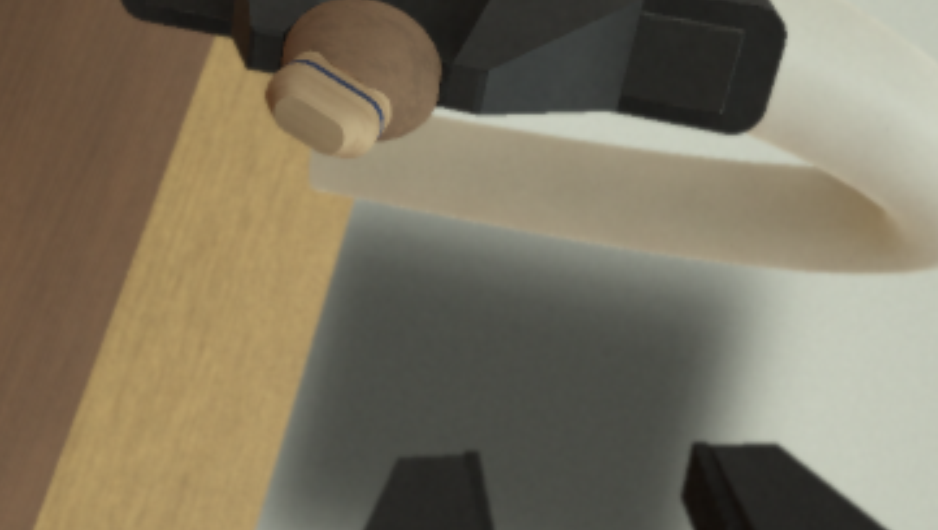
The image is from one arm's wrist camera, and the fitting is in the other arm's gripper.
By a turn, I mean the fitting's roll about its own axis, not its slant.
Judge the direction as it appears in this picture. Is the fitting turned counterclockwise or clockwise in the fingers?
Clockwise
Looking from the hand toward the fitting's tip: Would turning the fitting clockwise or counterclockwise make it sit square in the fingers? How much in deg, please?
21 deg clockwise
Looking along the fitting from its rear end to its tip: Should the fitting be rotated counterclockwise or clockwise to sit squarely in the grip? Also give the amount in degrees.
21 deg clockwise
